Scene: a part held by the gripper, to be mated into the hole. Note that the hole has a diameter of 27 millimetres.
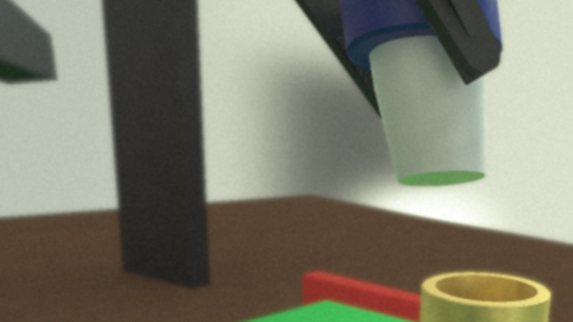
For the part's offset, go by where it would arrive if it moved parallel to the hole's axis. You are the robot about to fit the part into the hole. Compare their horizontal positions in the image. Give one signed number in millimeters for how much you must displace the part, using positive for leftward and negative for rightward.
-12.7 mm

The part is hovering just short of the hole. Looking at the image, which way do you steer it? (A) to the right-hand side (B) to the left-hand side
A

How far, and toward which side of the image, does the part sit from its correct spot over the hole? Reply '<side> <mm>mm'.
left 12.7mm

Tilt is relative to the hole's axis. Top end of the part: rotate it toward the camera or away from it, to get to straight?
Toward

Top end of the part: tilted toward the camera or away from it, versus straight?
Away

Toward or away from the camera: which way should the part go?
Away from the camera

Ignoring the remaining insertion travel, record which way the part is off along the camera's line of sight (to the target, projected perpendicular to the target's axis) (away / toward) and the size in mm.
Toward, 3.3 mm

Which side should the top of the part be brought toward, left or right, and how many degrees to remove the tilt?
Right, 10°
